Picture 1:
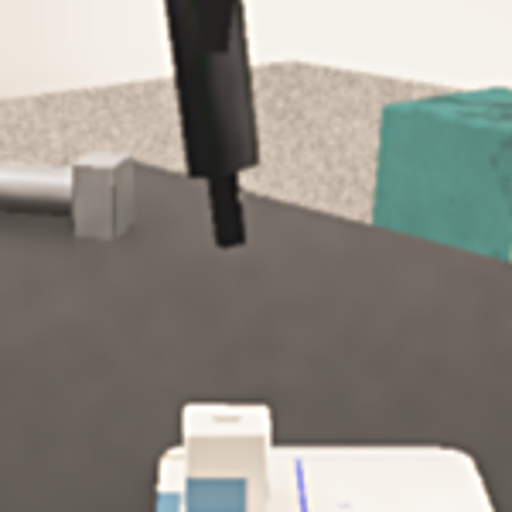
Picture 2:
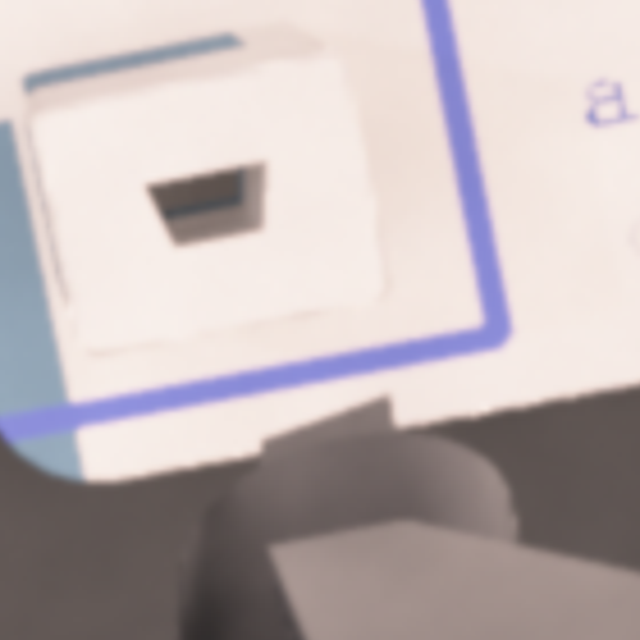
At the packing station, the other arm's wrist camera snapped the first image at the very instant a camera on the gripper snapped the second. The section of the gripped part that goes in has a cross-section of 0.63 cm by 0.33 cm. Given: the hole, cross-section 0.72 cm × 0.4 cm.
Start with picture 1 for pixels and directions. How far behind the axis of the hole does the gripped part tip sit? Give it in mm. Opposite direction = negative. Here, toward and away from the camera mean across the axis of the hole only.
-6
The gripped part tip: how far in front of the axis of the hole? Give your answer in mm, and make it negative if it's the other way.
+6
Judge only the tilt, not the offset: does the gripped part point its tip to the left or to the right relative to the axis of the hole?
Right
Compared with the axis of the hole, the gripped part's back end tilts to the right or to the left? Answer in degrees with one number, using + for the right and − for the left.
-8
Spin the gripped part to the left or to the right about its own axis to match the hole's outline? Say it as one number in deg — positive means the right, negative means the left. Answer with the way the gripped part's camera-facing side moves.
-12
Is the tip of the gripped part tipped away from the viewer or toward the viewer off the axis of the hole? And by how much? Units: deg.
Away, 3°
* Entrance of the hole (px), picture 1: [226, 418]
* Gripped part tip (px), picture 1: [232, 244]
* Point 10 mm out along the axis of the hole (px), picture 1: [227, 372]
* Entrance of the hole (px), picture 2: [212, 206]
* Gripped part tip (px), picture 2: [338, 446]
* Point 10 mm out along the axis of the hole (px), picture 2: [232, 234]
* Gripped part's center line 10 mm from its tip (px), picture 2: [342, 518]
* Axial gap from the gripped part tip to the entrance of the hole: 37 mm
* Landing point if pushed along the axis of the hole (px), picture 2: [242, 299]
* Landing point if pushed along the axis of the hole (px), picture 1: [229, 429]
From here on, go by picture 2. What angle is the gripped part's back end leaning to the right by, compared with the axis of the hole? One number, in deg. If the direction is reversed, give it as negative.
-7
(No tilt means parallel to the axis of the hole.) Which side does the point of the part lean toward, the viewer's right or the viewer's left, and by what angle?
The viewer's right, 7°
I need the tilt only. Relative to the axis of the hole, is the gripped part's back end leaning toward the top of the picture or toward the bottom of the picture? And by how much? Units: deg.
Down, 4°
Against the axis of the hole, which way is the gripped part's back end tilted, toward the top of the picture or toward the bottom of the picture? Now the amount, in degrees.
Down, 4°
